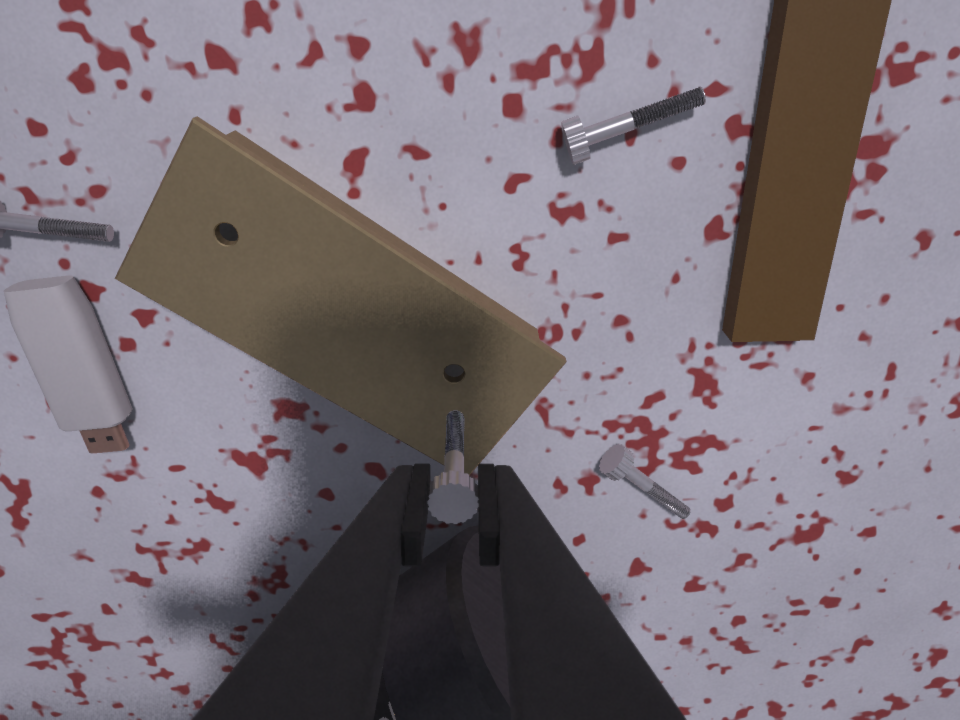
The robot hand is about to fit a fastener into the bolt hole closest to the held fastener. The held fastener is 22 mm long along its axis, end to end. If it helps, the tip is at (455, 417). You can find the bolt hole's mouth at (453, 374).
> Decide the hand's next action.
Move the fastener 0.0006 m left and 0.0036 m to the near side. Then slide it straight in.
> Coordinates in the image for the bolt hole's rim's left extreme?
(443, 373)
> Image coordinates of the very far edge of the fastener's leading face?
(455, 424)
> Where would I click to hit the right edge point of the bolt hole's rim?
(464, 374)
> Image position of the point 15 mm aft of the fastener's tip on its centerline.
(453, 472)
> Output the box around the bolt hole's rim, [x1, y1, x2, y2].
[443, 364, 464, 383]
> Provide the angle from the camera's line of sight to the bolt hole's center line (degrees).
28.0
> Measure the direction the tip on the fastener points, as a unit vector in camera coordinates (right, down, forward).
[0.00, -0.47, 0.88]
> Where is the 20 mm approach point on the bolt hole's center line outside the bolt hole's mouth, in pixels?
(451, 437)
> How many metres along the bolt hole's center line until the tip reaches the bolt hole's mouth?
0.0086 m
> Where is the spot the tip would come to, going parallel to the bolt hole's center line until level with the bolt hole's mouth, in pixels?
(456, 391)
